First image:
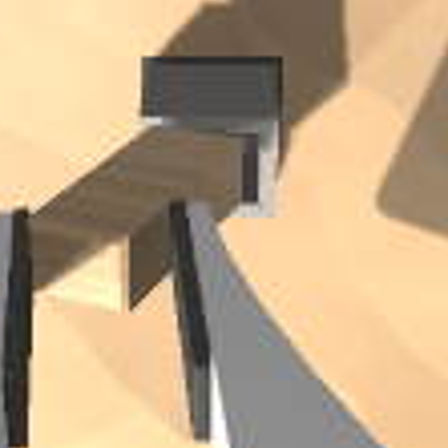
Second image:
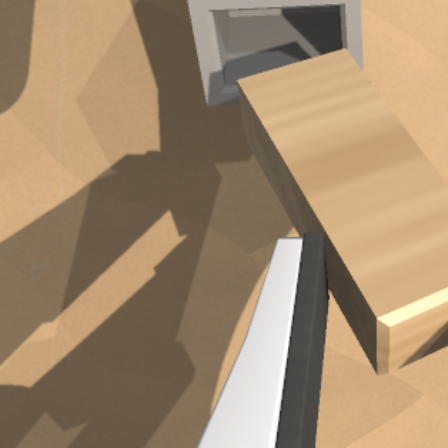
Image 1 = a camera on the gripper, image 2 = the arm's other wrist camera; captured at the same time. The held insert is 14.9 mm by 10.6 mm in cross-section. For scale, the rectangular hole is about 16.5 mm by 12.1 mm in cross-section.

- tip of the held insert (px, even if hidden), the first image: [199, 161]
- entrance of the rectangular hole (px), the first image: [207, 168]
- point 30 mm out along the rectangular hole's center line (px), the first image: [202, 261]
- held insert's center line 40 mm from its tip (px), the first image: [80, 262]
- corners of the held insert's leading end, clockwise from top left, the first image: [161, 128], [239, 140], [238, 194], [161, 181]
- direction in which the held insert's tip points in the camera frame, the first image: [0.43, -0.38, 0.82]
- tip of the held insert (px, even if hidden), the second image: [292, 90]
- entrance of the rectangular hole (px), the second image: [281, 49]
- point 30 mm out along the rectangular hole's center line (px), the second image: [282, 205]
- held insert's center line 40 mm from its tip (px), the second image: [436, 313]
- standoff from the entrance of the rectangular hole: 4.7 mm
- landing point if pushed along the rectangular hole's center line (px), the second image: [292, 69]
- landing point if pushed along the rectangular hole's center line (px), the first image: [200, 148]
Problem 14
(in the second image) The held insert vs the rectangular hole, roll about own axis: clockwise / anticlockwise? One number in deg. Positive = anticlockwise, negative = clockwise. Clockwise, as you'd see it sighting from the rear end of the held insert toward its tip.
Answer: 0
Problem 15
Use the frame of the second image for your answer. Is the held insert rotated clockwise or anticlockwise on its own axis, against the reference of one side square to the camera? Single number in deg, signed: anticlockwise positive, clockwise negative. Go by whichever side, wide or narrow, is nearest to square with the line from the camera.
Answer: -20
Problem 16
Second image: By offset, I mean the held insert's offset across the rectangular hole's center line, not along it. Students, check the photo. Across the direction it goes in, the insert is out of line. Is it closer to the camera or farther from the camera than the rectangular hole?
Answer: Farther
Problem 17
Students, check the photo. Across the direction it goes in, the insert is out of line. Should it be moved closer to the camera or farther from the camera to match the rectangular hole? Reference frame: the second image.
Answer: Closer
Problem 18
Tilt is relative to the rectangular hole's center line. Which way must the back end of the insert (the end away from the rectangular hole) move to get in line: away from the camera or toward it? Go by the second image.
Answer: Toward it
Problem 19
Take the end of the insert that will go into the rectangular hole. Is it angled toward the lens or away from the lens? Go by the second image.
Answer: Toward the lens
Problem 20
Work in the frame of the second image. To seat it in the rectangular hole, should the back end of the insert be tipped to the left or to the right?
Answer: left
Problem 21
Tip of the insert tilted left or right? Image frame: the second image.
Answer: Left
